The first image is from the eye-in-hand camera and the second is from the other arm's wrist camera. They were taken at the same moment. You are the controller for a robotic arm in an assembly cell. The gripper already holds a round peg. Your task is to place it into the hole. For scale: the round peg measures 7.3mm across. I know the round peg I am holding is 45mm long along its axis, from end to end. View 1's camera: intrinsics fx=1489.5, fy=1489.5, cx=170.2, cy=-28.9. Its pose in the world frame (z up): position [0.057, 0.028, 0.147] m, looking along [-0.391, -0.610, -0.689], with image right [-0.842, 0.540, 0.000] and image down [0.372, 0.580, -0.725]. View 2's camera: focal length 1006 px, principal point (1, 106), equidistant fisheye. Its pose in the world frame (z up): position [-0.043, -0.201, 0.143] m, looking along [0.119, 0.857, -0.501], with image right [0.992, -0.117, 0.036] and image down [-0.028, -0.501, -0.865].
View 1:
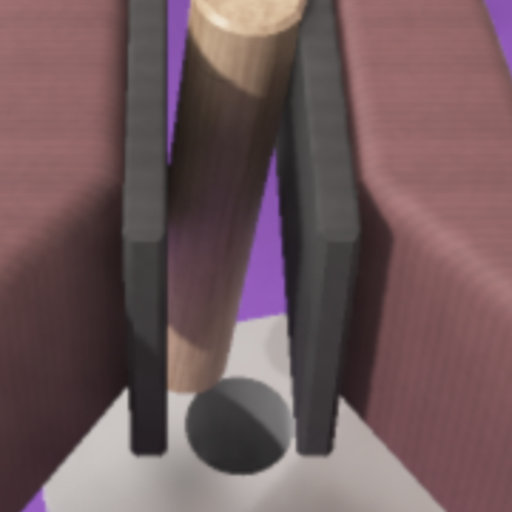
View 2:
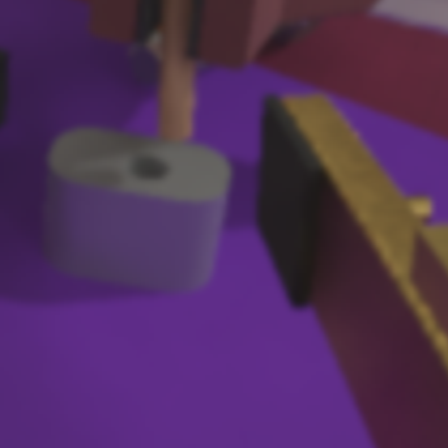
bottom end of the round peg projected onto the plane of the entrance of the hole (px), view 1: (184, 419)
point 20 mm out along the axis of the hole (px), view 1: (246, 297)
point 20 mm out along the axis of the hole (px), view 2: (157, 86)
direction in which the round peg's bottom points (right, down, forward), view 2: [0.03, 0.89, 0.45]
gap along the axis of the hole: 10 mm
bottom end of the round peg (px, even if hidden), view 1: (184, 358)
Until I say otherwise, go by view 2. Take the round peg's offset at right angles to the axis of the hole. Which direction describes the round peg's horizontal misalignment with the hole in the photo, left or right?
Right
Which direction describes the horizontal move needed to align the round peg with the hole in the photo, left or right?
Left
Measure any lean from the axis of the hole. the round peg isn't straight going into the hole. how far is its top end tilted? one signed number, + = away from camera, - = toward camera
+3°
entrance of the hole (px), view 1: (239, 425)
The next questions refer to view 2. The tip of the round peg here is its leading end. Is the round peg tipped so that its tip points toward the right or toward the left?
Its tip points toward the right.
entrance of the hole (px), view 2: (147, 167)
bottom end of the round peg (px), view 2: (174, 134)
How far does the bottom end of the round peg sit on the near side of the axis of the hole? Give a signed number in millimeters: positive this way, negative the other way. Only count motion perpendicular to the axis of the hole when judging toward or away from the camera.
+2
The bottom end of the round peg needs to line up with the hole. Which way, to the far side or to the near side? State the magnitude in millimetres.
2 mm to the far side
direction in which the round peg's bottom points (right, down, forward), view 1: [-0.09, 0.70, 0.71]
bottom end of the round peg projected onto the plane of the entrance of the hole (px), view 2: (168, 174)
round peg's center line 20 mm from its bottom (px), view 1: (208, 221)
